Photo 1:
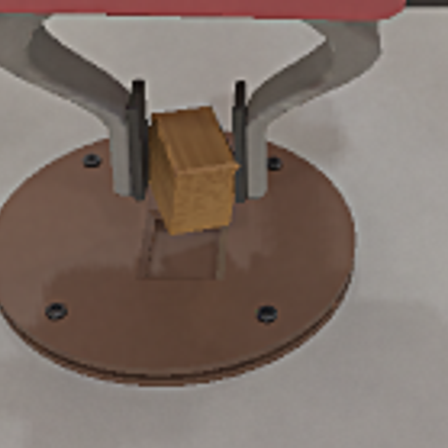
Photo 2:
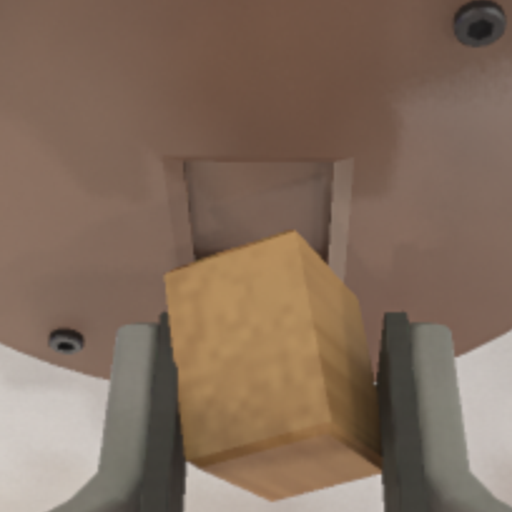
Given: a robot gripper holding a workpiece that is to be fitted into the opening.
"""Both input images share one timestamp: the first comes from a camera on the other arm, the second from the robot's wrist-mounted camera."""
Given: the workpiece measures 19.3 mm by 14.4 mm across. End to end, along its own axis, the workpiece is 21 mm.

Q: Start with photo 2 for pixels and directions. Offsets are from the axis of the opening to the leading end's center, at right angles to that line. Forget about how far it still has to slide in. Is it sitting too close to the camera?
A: Yes
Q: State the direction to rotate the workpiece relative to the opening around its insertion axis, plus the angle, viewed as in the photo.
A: clockwise, 23°
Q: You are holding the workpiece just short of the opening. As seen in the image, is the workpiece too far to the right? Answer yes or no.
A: Yes
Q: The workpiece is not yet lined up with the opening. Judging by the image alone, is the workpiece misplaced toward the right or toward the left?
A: Toward the right
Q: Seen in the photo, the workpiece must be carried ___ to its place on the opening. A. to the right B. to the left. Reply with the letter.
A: B
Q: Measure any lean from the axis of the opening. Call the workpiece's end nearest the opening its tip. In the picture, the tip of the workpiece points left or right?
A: left
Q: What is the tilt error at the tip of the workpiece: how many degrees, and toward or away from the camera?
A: 8° toward the camera
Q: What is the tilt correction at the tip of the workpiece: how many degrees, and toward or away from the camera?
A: 8° away from the camera
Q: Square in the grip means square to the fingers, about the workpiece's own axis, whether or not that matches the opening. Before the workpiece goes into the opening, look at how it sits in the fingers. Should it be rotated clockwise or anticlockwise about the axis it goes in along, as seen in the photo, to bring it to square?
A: It should be rotated clockwise.
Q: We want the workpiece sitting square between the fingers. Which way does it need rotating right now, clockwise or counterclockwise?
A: It needs rotating clockwise, by 22°.
